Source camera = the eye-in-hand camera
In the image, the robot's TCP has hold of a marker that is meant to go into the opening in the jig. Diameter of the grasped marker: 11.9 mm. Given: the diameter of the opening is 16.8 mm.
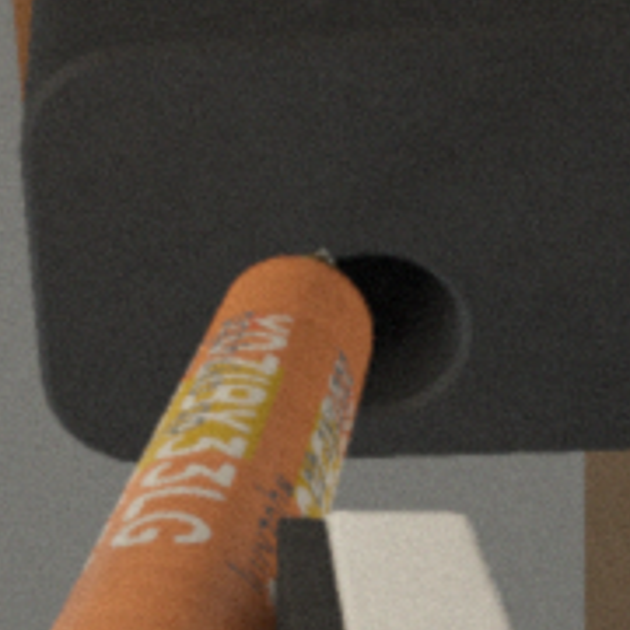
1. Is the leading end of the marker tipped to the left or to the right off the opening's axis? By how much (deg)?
right, 8.6°

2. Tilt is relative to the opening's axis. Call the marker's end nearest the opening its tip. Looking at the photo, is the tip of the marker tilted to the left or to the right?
To the right.

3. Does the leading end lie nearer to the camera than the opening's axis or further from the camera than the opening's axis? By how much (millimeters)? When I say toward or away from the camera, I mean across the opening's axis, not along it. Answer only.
nearer, 11 mm

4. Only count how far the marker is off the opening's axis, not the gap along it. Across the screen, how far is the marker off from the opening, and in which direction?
3 mm to the left

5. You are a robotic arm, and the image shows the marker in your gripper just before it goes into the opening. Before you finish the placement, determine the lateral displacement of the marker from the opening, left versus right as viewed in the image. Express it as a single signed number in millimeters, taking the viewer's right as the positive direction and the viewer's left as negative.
-3 mm

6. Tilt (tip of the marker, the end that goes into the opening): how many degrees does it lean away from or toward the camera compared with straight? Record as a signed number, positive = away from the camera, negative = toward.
17.2°

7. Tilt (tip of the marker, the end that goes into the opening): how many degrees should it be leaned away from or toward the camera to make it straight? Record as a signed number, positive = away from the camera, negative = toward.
-17.2°

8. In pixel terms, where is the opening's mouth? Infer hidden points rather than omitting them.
[371, 336]

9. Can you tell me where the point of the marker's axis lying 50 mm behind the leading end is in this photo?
[246, 459]

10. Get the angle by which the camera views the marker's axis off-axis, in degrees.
16.5°
